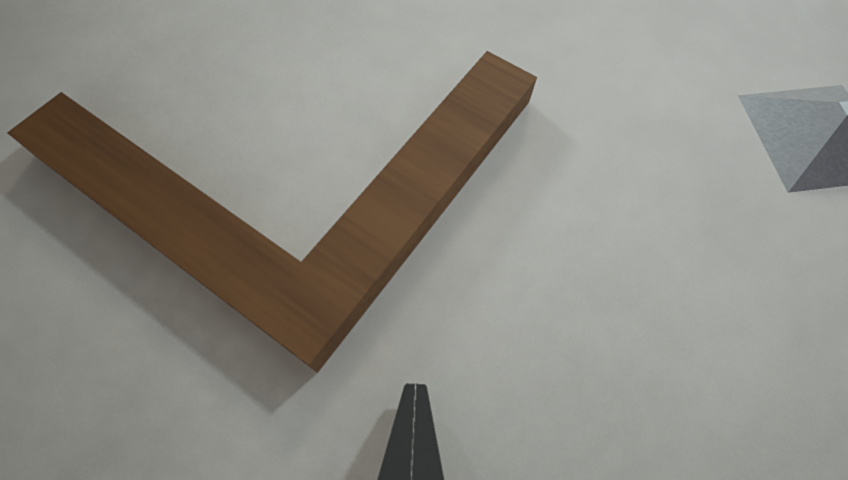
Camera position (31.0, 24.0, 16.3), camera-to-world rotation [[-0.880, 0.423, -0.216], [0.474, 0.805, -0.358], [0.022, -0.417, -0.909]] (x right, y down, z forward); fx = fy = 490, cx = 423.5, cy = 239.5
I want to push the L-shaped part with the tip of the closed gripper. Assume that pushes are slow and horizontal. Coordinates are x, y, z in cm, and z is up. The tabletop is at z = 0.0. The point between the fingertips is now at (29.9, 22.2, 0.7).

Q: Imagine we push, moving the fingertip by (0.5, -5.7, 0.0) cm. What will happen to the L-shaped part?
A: It slides along with almost no turn.
